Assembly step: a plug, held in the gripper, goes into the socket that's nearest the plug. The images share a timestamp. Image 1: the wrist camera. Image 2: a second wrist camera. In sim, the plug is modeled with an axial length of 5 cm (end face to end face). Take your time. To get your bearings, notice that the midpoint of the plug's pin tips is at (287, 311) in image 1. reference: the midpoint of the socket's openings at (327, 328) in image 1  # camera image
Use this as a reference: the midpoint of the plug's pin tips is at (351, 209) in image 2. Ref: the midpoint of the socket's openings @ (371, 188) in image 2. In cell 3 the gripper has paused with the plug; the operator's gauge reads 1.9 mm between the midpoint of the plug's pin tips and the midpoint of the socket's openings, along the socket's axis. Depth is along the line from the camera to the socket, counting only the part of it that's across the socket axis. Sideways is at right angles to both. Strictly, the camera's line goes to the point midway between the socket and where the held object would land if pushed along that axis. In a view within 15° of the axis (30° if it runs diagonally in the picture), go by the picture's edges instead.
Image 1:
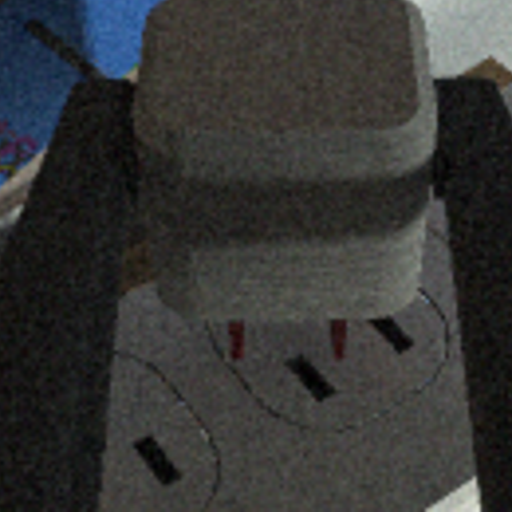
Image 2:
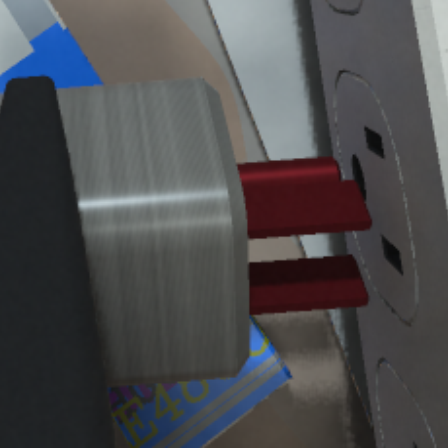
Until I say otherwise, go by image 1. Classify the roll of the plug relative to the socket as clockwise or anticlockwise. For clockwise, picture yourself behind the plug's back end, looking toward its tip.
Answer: Clockwise
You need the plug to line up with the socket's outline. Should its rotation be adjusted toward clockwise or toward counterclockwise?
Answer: It should be adjusted toward counterclockwise.
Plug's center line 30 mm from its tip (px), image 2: (122, 227)
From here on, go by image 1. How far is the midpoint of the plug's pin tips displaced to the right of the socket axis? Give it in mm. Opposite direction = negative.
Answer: -5.2
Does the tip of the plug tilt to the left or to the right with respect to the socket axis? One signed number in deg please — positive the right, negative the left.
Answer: -1
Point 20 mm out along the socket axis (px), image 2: (214, 203)
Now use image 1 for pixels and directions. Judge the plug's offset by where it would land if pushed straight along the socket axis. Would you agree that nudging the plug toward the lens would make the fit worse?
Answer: No
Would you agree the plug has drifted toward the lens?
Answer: No
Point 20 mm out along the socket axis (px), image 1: (328, 244)
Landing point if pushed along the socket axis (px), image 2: (365, 208)
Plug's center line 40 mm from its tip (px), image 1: (285, 117)
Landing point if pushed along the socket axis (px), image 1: (287, 318)
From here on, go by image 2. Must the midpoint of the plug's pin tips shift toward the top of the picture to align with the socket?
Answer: Yes
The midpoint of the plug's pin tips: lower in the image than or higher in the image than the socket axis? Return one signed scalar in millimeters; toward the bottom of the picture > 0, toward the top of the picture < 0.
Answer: 2.2
